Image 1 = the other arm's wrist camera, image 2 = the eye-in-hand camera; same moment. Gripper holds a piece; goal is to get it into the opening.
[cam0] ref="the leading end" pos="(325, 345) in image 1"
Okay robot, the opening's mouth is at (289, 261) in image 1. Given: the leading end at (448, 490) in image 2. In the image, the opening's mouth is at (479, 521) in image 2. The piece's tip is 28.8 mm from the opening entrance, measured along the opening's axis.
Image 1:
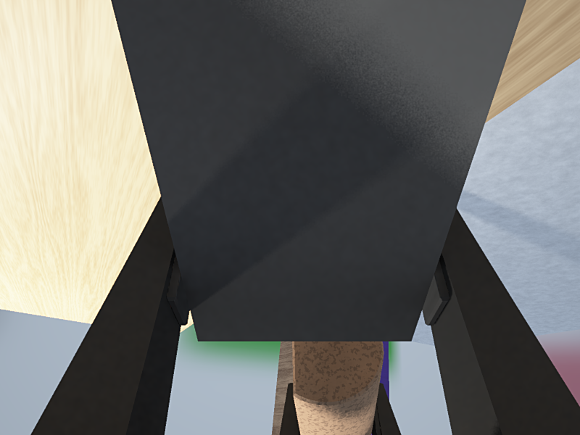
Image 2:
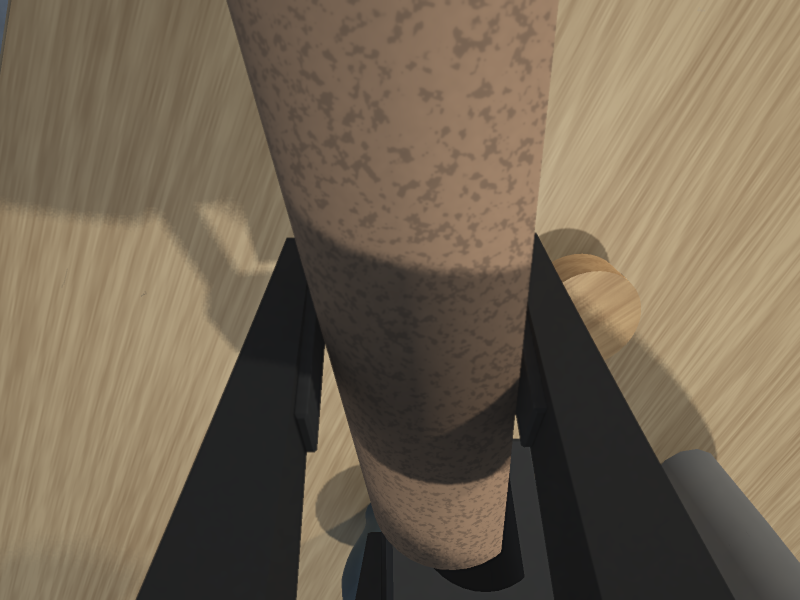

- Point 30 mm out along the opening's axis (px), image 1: (289, 337)
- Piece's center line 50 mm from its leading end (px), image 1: (328, 416)
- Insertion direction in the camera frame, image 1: [0.00, -0.76, -0.65]
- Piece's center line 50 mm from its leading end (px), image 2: (438, 322)
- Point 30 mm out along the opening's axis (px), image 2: (494, 470)
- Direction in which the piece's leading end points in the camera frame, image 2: [0.09, 0.69, 0.72]
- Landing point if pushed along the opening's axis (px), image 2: (441, 537)
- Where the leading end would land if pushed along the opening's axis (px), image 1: (332, 272)
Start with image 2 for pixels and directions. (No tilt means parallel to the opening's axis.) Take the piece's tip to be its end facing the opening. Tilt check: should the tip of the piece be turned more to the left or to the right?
left
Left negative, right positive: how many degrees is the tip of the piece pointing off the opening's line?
6°
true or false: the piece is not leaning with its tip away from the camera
true
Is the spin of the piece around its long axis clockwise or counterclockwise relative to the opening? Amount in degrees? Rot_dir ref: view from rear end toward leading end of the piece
Clockwise, 1°
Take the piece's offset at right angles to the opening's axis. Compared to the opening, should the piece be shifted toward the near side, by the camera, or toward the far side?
Toward the far side, 6.1 mm.
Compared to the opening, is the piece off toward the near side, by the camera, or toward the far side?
Toward the near side, 6.1 mm.
